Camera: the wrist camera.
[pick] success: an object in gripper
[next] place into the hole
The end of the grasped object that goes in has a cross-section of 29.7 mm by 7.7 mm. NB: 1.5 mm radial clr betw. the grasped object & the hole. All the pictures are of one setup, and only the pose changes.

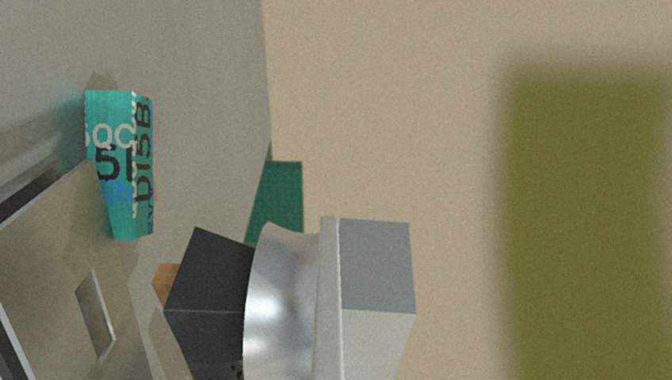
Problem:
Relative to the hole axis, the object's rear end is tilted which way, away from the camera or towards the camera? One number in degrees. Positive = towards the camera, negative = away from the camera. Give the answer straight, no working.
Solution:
0
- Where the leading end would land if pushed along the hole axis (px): [90, 297]

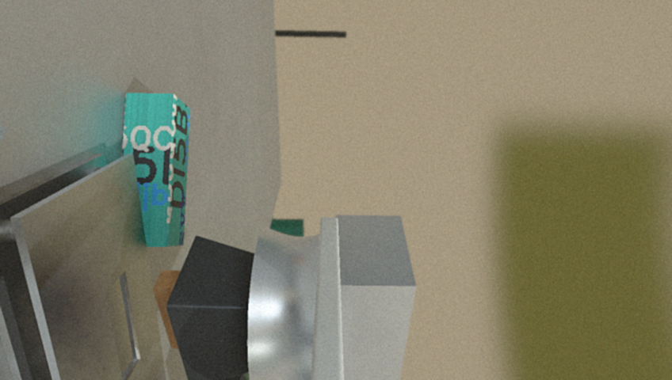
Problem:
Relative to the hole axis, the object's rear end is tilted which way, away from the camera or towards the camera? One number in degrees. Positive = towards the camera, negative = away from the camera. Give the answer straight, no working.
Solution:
0
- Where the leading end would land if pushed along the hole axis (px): [137, 310]

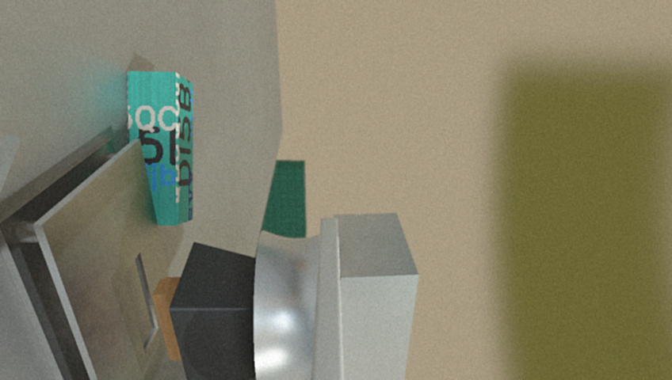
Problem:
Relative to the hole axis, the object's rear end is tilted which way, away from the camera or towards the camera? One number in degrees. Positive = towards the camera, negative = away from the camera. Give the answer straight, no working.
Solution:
-2
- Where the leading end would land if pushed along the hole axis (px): [138, 320]

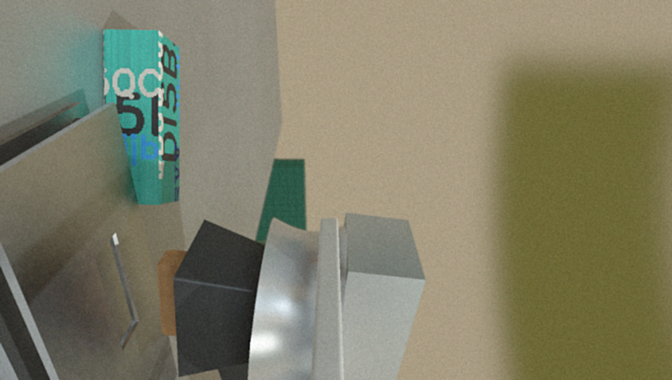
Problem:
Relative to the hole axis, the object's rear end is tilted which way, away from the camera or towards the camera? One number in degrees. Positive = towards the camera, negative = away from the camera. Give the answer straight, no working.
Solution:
-4
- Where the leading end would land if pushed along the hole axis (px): [140, 292]

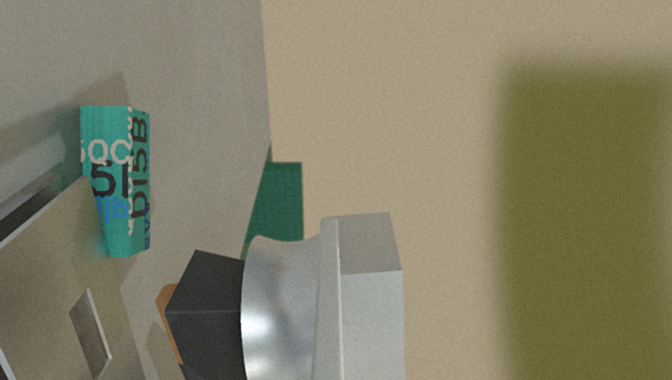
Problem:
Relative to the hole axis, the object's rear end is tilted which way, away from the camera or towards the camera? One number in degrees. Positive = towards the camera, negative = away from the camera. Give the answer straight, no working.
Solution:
+5
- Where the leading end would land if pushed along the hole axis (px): [93, 325]

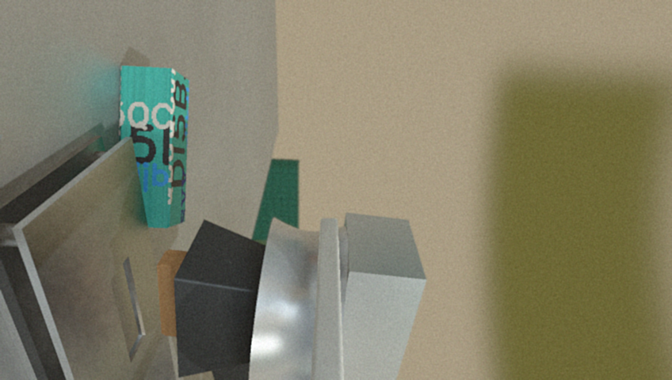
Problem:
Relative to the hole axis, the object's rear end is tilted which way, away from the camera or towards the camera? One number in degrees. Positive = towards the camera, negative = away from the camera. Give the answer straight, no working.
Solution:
-3
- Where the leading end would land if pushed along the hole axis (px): [133, 292]

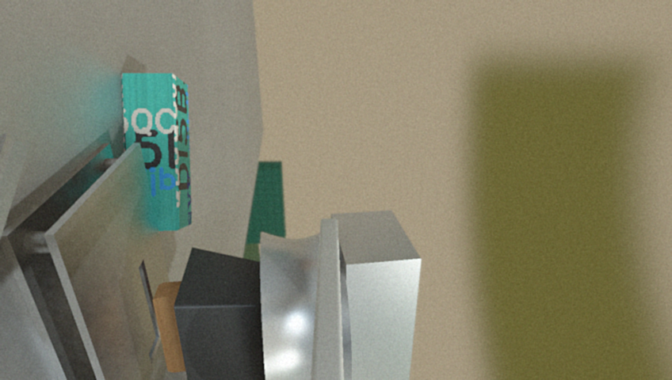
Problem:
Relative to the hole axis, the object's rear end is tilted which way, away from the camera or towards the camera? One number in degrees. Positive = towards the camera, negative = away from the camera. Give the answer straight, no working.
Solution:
-3
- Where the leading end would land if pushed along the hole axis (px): [143, 329]

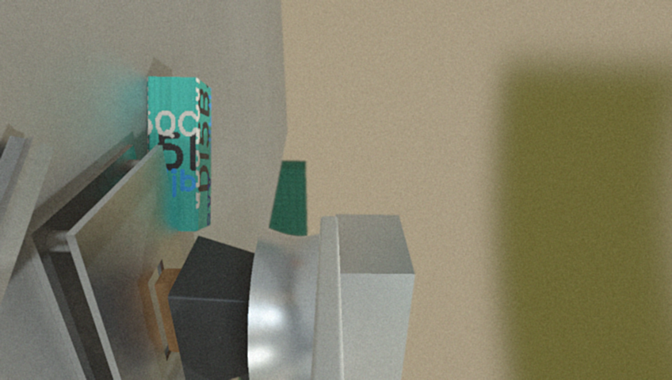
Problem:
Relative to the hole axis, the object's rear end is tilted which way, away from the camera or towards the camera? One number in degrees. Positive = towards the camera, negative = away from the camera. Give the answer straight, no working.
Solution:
0
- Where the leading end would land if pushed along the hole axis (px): [164, 311]
